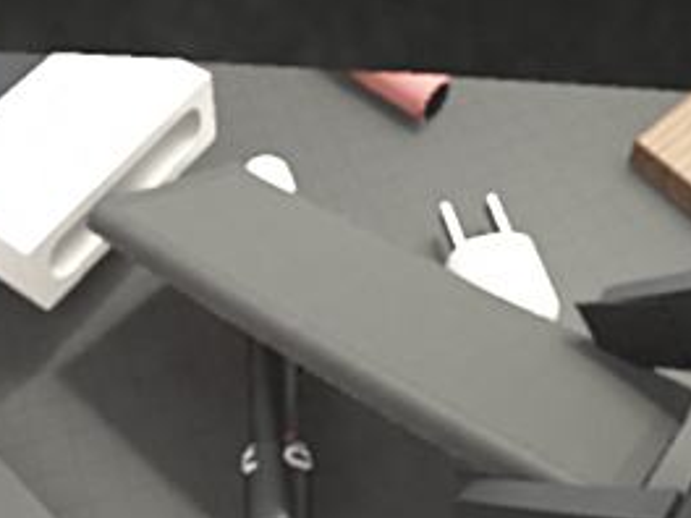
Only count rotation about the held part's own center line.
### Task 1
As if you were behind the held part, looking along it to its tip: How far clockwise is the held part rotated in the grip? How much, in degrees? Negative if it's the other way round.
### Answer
+28

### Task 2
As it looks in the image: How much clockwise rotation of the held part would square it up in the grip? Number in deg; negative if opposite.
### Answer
-28

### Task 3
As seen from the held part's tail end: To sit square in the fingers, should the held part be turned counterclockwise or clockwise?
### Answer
Counterclockwise

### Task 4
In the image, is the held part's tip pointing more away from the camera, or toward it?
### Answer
Away

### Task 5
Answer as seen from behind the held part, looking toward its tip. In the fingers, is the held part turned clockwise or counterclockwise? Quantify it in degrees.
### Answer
Clockwise, 28 deg
